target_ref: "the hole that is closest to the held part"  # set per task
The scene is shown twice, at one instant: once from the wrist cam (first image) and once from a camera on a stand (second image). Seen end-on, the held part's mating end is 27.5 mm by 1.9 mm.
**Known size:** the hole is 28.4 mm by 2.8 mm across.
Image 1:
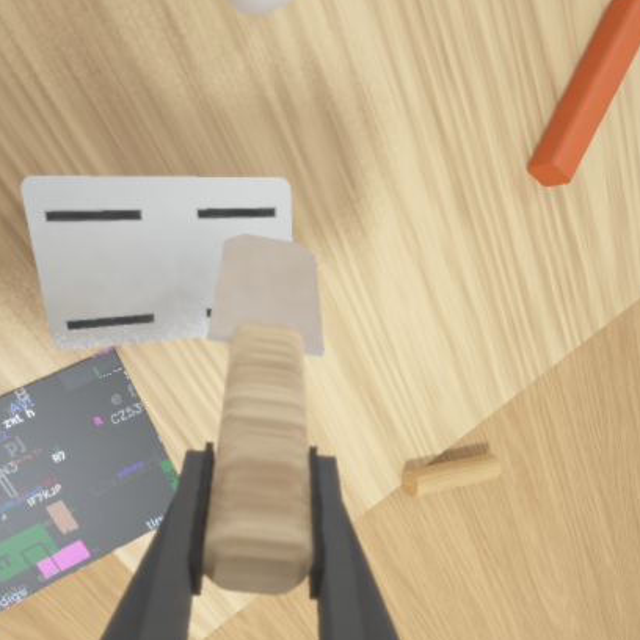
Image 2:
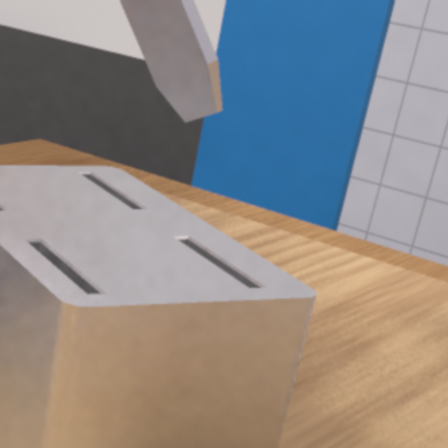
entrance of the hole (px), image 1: (238, 212)
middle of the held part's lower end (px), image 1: (270, 239)
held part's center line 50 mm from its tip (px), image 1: (266, 329)
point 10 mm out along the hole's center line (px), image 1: (247, 210)
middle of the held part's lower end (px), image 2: (203, 116)
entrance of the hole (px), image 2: (217, 260)
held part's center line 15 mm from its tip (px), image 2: (169, 35)
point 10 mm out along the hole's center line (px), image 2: (227, 210)
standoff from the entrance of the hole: 27.3 mm
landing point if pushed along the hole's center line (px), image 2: (176, 263)
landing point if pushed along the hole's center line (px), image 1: (242, 242)

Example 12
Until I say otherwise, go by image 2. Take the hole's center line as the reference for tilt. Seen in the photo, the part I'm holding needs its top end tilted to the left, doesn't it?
No

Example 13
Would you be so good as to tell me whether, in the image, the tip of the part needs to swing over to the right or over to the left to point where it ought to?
It needs to swing 34° over to the left.

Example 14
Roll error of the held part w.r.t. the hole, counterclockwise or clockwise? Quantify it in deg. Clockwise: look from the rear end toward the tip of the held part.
clockwise, 7°

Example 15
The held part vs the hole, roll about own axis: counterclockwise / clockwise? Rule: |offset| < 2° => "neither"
clockwise

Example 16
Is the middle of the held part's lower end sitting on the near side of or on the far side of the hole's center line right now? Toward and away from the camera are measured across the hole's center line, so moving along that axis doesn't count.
near side

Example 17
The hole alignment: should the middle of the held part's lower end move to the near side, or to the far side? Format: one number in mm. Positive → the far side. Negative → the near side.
5.8

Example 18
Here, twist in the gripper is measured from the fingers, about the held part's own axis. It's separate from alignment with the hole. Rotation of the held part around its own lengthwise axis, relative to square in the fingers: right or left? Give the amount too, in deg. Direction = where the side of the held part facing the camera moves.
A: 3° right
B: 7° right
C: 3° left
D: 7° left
D

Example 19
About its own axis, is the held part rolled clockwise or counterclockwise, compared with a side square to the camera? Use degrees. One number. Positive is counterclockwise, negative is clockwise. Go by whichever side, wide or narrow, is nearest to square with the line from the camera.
20

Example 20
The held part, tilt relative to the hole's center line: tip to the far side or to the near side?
near side

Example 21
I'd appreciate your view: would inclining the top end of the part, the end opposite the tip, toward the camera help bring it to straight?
Yes
